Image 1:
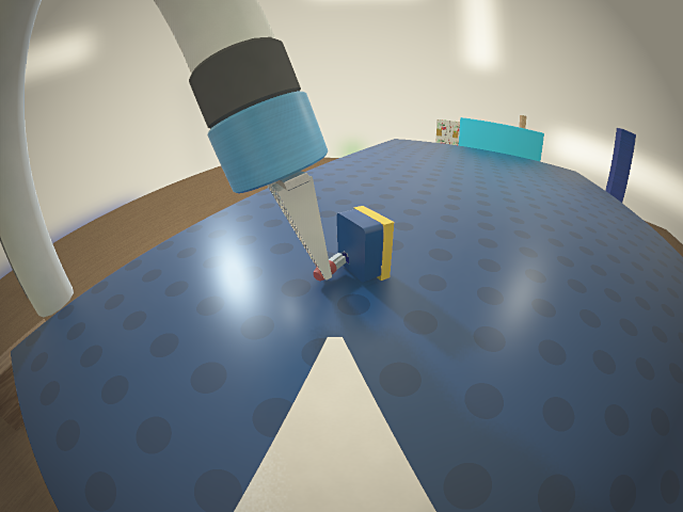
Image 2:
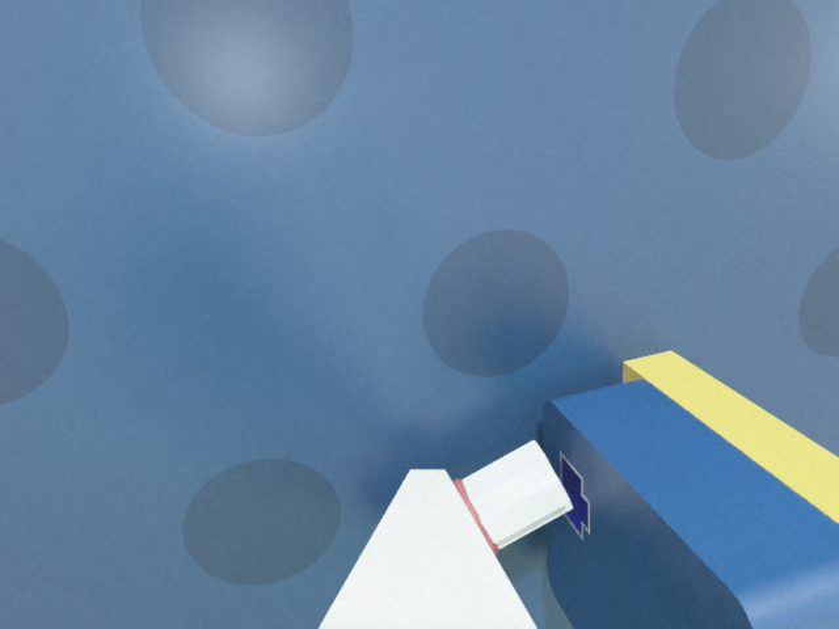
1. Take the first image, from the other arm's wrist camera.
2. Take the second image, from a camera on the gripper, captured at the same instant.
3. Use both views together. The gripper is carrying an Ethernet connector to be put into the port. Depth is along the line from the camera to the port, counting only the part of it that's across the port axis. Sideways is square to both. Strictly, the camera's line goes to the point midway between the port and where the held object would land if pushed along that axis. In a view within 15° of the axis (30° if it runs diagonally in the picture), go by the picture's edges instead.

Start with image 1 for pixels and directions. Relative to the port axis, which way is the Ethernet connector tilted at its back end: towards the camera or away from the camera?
Towards

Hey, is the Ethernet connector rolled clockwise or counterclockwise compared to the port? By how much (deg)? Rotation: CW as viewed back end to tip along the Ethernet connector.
Counterclockwise, 6°

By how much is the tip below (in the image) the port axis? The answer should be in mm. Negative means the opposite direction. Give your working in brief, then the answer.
Tip at [341, 258], port at [345, 257]
Gap along the axis ≈ 2.5 mm
Pushed straight in, it lands at [343, 257]
Its miss has a component of 1.1 px up in the image
Scale that way ≈ 1.04 px/mm
Offset = 1.1 / 1.04 = 1.1 mm
So: -1.1

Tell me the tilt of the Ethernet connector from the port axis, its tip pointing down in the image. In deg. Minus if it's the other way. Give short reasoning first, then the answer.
Tip at [341, 258]
30 mm back along its center line: [320, 273]
If it were straight, that would be at [313, 266]
The difference has a component of 8.8 px down in the image
At about 1.09 px/mm, that's 8.8 / 1.09 = 8.1 mm
Its back end leans asin(8.1 / 30) = 16° that way, so its tip points up in the image
So: -16

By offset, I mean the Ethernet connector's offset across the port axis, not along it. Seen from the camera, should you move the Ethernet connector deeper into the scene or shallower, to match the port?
Shallower

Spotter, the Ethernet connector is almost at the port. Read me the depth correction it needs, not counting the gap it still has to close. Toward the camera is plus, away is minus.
+4.6 mm
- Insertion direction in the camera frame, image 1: [0.88, -0.28, 0.40]
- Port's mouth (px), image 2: [571, 495]
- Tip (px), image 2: [554, 473]
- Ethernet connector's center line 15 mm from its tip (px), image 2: [479, 514]
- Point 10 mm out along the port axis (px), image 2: [519, 510]
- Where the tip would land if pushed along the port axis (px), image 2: [566, 469]

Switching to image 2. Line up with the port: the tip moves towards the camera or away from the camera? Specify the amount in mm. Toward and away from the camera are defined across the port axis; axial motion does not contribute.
Away, 1.6 mm

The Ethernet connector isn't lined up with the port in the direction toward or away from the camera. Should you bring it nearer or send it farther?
Farther
